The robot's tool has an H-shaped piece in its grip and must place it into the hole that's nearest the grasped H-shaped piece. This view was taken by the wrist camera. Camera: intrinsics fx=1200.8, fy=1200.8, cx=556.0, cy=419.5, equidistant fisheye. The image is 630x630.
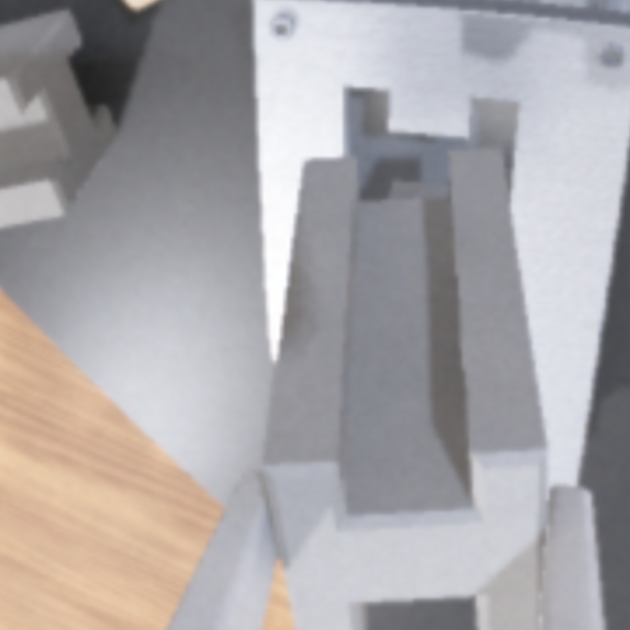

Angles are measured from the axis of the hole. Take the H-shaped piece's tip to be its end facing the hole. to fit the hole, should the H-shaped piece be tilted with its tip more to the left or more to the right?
right

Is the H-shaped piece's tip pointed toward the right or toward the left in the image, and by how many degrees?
Toward the left, 7.8°

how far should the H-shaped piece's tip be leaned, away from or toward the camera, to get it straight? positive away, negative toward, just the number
-5.0°

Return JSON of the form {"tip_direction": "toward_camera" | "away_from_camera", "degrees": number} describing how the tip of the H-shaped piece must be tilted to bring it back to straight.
{"tip_direction": "toward_camera", "degrees": 5.0}

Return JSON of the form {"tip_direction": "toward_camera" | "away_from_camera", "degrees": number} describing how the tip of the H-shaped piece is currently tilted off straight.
{"tip_direction": "away_from_camera", "degrees": 5.0}

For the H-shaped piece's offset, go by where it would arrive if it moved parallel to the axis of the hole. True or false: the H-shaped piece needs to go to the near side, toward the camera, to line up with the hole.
False

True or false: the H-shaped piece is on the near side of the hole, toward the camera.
True

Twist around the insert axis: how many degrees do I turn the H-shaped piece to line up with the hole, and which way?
4.4°, clockwise
